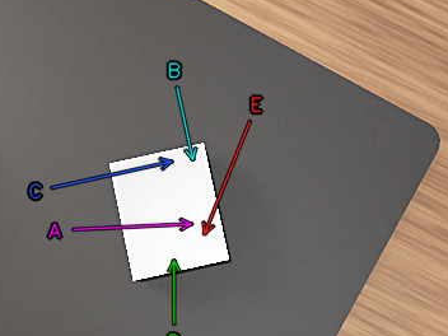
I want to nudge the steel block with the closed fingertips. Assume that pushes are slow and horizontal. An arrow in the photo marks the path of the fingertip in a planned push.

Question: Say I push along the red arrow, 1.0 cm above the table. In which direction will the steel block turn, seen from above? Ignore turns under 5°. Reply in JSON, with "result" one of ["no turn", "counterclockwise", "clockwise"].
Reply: {"result": "clockwise"}
